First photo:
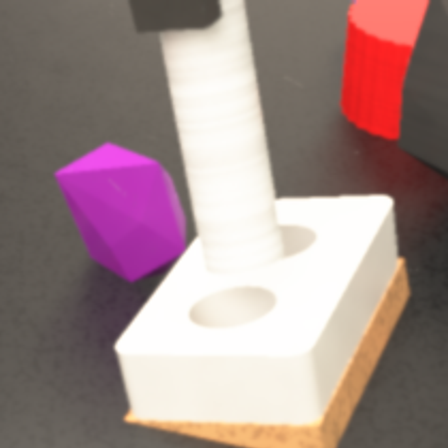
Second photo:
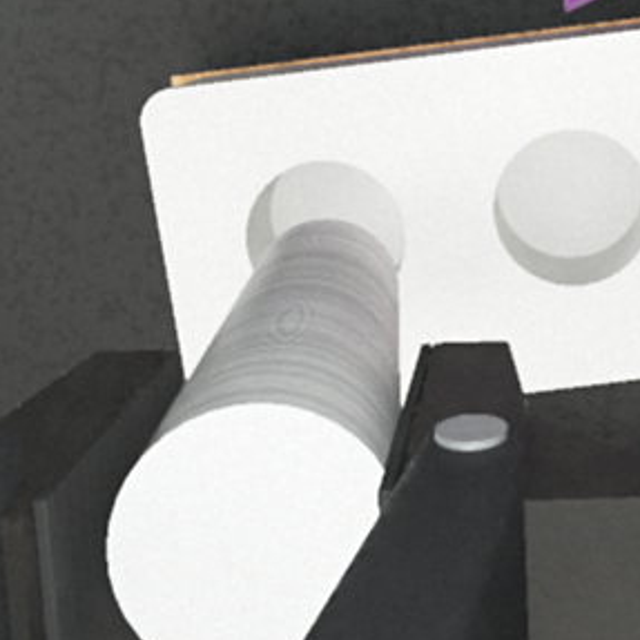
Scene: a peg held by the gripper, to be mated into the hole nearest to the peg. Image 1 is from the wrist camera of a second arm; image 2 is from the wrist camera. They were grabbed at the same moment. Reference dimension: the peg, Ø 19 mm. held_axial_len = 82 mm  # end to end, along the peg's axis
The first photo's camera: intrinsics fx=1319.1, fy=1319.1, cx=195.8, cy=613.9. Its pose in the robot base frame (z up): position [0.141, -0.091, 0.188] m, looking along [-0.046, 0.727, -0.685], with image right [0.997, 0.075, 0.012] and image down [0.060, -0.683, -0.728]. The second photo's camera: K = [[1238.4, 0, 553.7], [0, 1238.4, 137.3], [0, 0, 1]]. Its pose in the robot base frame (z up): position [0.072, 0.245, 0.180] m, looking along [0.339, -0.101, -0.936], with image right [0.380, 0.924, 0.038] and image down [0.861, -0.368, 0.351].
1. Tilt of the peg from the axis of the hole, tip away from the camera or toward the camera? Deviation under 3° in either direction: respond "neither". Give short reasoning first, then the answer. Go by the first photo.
If it were straight, the peg would be seen about 66° from end-on
It's seen about 73° from end-on
Its tail end leans 73 - 66 = 7° away from the camera, so its tip points toward the camera
Answer: Toward
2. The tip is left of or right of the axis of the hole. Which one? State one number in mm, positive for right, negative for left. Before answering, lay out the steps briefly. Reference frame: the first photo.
Tip at [244, 261], hole at [232, 306]
Gap along the axis ≈ 11.0 mm
Pushed straight in, it lands at [251, 304]
Its miss has a component of 19.1 px right
Scale that way ≈ 4.14 px/mm
Offset = 19.1 / 4.14 = 4.6 mm
Answer: 4.6
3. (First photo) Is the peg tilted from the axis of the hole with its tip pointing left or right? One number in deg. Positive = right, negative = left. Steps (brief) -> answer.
Tip at [244, 261]
50 mm back along its center line: [204, 37]
If it were straight, that would be at [206, 44]
The difference has a component of 0.2 px left
At about 4.66 px/mm, that's 0.2 / 4.66 = 0.0 mm
Its tail end leans asin(0.0 / 50) = 0° that way
Answer: 0
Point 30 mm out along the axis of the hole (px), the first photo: [210, 187]
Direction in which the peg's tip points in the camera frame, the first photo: [0.19, 0.84, 0.51]
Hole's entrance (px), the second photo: [325, 239]
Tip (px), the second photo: [326, 290]
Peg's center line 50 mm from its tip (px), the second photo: [296, 403]
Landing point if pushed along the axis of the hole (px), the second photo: [340, 269]
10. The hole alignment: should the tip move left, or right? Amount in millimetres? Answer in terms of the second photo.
Left, 1.9 mm
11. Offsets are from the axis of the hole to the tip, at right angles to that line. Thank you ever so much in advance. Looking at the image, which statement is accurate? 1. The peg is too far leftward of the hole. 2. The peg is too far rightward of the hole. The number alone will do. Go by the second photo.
2
